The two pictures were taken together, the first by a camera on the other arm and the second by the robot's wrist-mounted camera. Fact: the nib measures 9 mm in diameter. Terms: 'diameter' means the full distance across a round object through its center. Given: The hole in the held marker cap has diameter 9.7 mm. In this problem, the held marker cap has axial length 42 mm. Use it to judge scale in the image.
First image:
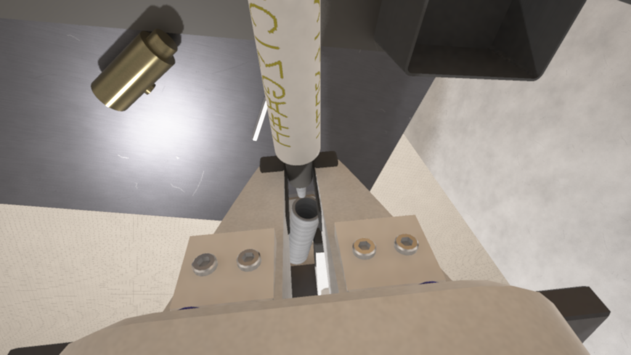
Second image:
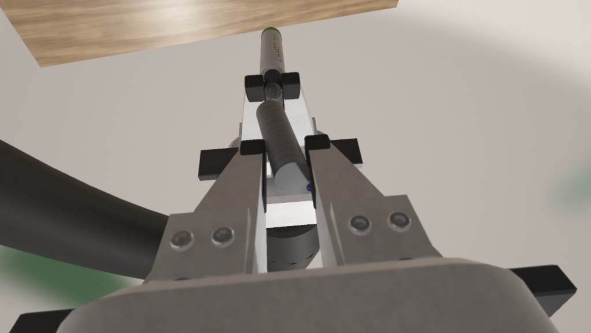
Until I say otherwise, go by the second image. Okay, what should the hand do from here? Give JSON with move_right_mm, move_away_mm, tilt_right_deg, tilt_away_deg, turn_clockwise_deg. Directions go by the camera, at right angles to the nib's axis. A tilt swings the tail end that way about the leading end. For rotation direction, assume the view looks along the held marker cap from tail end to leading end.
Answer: {"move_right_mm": 1.6, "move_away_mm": -0.3, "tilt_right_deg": -9, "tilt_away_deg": 0, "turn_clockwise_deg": 0}
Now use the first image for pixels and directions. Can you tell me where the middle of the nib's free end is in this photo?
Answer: [301, 194]
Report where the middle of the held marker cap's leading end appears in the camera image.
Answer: [307, 208]
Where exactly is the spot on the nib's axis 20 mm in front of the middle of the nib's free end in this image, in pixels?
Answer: [304, 220]
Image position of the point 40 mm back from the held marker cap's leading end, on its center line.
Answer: [296, 251]
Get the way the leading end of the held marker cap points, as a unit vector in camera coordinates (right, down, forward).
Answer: [0.15, -0.58, -0.80]
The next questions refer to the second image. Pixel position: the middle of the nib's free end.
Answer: [273, 101]
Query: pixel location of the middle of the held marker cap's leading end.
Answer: [270, 112]
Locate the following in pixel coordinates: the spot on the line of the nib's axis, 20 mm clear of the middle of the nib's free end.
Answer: [274, 124]
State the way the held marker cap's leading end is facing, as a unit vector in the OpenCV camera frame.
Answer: [-0.24, -0.63, 0.74]
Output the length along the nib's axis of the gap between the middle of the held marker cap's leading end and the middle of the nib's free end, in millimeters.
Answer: 9.7 mm
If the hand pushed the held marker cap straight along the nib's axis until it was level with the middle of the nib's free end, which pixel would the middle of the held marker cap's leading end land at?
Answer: [269, 101]
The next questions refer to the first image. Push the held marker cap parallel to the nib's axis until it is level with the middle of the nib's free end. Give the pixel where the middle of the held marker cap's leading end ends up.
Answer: [306, 194]
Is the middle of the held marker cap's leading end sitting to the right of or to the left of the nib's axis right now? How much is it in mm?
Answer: Right, 1.6 mm
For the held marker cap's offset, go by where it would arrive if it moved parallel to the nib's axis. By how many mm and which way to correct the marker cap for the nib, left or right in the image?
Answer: 1.6 mm left
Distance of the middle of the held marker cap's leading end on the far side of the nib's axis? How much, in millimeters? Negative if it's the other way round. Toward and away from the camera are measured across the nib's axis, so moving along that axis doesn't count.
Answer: -0.2
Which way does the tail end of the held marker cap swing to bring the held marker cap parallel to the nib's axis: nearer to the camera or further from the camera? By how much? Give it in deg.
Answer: Further, 1°
